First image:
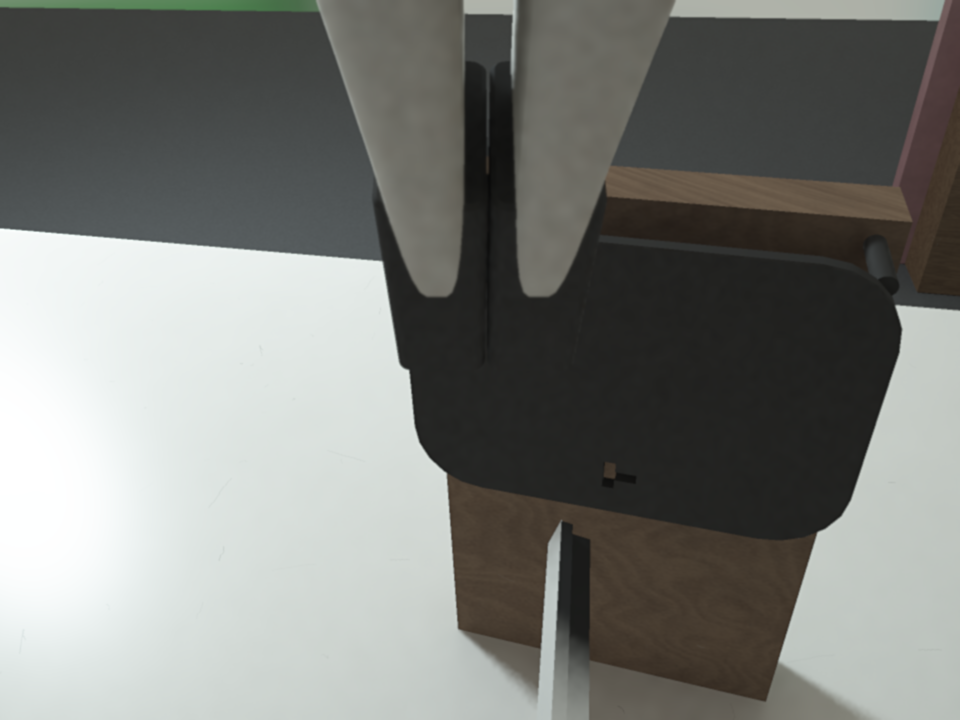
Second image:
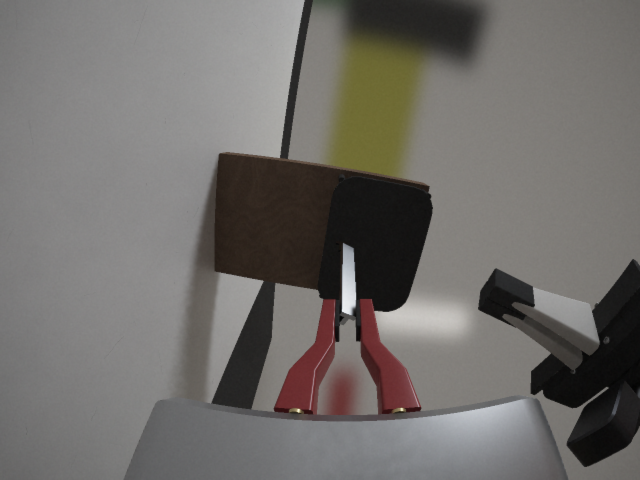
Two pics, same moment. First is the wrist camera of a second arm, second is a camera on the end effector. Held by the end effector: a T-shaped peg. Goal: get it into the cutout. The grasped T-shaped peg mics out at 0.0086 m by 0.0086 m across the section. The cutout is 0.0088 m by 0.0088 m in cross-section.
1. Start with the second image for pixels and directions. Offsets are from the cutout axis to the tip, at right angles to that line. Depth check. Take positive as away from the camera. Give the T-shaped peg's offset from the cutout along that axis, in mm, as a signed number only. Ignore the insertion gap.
-7.4
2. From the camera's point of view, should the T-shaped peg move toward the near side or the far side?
Toward the far side.
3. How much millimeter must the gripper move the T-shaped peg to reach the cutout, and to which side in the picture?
3.1 mm to the left
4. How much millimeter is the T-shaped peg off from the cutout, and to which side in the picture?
3.1 mm to the right
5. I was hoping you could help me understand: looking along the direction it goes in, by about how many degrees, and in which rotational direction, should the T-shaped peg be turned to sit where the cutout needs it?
20° counterclockwise
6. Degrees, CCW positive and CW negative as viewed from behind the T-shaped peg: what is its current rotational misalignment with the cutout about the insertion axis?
-20°
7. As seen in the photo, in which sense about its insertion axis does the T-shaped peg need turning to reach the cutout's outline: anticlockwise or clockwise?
anticlockwise
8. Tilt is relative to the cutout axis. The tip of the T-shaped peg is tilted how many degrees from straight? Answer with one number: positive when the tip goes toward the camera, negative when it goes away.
+9°
